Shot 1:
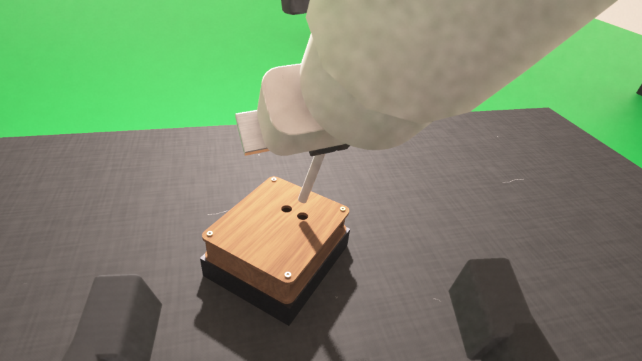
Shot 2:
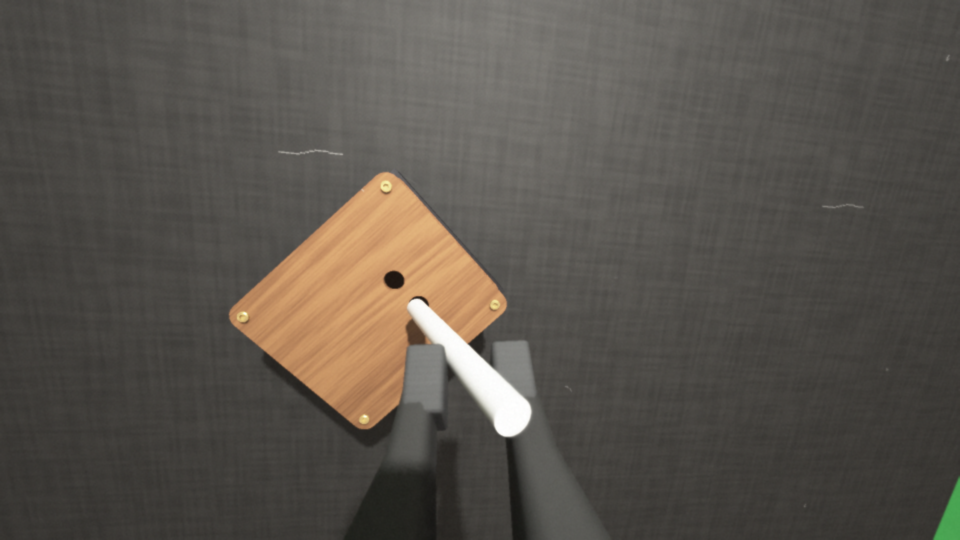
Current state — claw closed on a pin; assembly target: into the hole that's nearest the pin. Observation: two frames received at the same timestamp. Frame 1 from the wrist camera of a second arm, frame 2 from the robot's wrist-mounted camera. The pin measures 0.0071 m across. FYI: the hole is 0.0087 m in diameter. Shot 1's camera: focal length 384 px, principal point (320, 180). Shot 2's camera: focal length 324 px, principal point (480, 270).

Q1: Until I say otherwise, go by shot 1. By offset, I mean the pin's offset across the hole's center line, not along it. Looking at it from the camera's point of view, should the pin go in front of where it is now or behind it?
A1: front
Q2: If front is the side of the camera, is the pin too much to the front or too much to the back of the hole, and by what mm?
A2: Too much to the back, 2.9 mm.
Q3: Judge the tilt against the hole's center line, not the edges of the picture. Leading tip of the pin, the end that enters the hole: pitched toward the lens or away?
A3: Toward the lens
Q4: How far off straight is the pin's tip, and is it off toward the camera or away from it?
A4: 7.7°, toward the camera
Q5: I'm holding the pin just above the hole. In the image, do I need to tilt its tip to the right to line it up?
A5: Yes
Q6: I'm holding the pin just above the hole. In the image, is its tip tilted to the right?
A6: No
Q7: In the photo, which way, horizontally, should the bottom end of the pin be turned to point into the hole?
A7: Right
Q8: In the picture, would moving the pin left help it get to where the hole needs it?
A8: No
